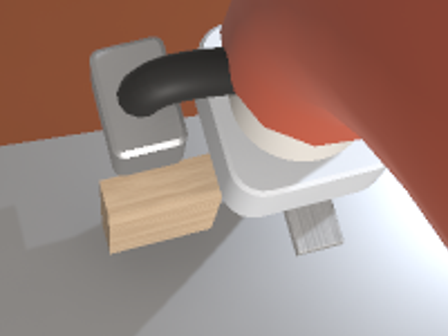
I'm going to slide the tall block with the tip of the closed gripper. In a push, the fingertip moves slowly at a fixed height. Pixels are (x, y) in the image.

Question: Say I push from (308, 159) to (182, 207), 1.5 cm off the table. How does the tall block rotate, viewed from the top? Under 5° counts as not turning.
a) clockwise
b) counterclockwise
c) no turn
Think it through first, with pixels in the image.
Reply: In the image, it goes mostly left.
The center of mass is at (159, 206). Projected to the push's height, it's at (157, 217).
The push's line passes through the center of mass.
Pushing left, through the center of mass, slides it with almost no turn.
Answer: c
